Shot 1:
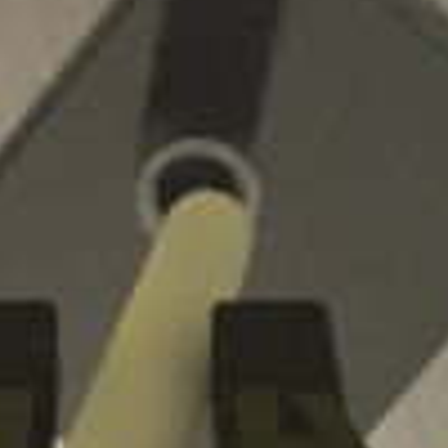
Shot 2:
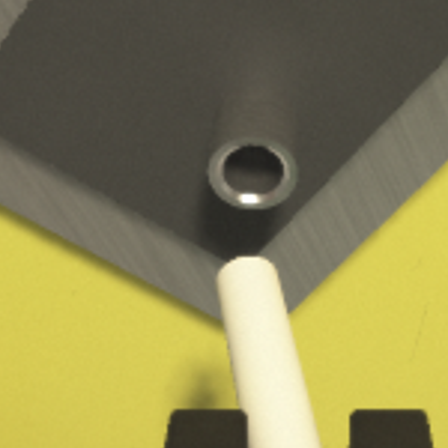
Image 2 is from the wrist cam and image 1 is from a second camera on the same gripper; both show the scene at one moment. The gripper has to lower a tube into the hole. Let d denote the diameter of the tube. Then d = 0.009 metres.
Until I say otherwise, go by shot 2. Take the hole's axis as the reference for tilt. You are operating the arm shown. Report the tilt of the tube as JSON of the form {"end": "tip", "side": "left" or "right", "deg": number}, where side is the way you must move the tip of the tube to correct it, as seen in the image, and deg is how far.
{"end": "tip", "side": "right", "deg": 10}
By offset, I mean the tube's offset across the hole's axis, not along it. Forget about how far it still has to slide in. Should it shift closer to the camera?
Yes
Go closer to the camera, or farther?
Closer.
